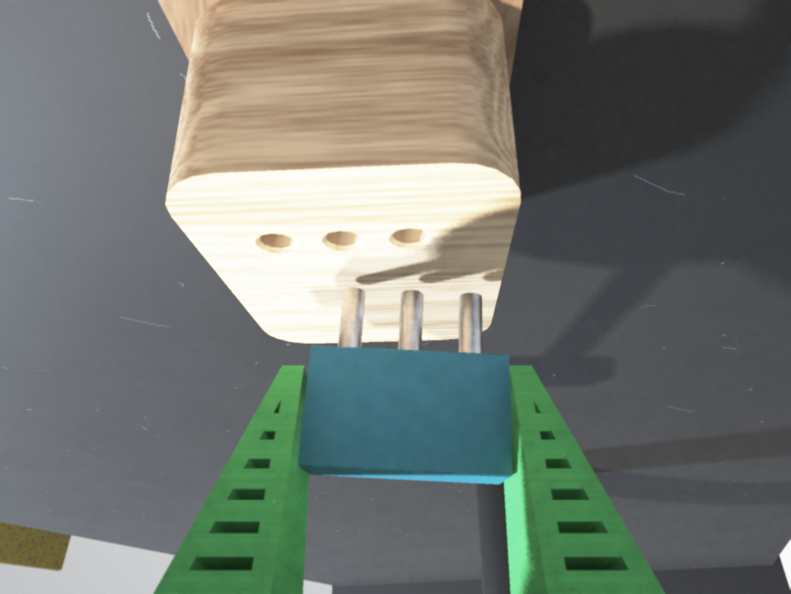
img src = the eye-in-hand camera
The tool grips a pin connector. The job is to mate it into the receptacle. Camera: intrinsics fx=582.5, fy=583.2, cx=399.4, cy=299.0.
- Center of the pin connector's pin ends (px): [412, 294]
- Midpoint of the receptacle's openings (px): [342, 241]
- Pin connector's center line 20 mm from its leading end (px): [408, 389]
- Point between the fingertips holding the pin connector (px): [406, 380]
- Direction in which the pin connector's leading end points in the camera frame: [0.05, -0.92, 0.39]
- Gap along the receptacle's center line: 2.7 mm
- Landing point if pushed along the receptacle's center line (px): [411, 282]
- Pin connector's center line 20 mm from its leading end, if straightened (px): [414, 389]
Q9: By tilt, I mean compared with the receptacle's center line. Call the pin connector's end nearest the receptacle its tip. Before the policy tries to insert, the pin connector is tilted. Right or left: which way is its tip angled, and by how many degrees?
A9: Right, 3 degrees
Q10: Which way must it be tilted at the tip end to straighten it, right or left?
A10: left
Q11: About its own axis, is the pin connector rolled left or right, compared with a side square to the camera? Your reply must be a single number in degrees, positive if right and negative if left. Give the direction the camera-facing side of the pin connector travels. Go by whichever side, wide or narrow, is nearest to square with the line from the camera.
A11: 0
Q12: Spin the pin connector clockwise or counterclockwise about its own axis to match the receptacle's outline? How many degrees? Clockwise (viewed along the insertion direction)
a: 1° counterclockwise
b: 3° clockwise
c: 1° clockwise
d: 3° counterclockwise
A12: d
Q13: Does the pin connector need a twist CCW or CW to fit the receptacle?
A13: It needs a 3° twist CCW.
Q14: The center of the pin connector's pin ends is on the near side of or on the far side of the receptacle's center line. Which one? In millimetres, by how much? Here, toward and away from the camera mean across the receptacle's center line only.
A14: 17.6 mm to the far side
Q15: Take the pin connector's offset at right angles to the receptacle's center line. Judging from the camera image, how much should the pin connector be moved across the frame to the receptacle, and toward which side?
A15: 13.3 mm toward the left
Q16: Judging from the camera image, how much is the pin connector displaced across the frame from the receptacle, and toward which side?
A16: 13.3 mm toward the right
